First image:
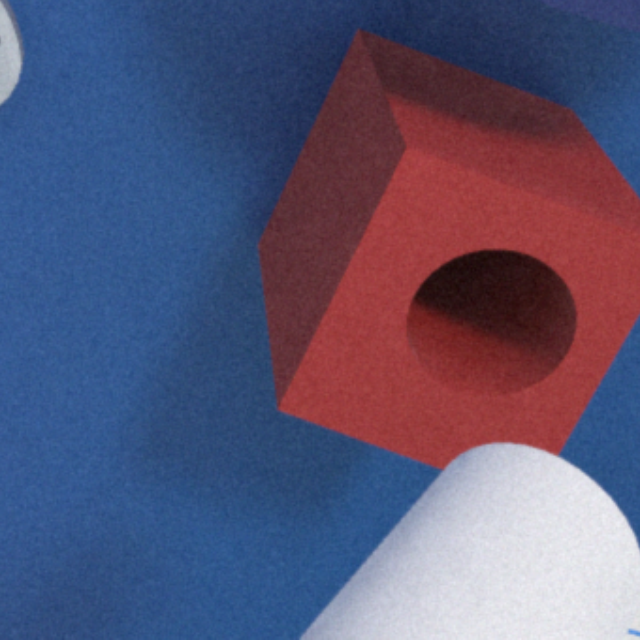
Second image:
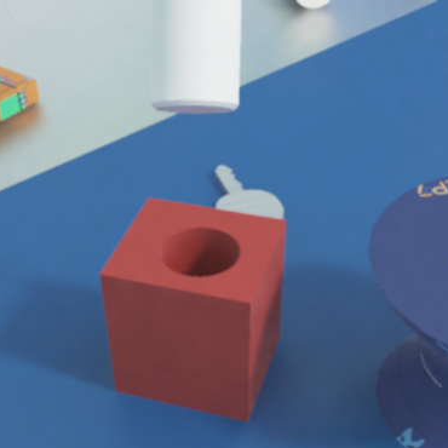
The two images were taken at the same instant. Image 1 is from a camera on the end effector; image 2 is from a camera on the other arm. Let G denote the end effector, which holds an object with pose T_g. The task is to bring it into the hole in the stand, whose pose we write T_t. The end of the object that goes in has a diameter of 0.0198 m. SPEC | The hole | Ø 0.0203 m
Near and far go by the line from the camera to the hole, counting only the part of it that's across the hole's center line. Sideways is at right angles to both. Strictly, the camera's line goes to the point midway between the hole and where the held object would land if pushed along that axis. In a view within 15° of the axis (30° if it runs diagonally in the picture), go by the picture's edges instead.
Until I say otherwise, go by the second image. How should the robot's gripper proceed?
Swing the object's rear end 3 degrees left and 34 degrees to the near side, pivoting on its leading end. Shift the object 4 mm to the near side. Then slide it straight in.

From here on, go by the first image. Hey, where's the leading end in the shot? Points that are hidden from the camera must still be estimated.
[536, 540]

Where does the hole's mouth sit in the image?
[491, 324]

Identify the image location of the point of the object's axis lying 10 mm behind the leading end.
[497, 597]

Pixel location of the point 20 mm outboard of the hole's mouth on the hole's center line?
[535, 427]

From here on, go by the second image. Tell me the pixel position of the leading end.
[194, 109]

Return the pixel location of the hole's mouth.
[200, 251]

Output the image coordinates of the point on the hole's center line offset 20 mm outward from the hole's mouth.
[198, 183]

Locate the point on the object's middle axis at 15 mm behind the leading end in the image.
[195, 39]

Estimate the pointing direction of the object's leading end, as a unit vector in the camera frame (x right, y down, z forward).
[-0.01, 0.98, 0.18]

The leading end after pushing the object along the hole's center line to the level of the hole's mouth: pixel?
[198, 241]

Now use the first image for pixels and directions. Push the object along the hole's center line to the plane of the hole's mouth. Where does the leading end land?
[455, 325]

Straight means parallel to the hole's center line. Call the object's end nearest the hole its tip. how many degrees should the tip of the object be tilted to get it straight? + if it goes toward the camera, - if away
+19°

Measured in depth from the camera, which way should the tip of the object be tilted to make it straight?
Toward the camera
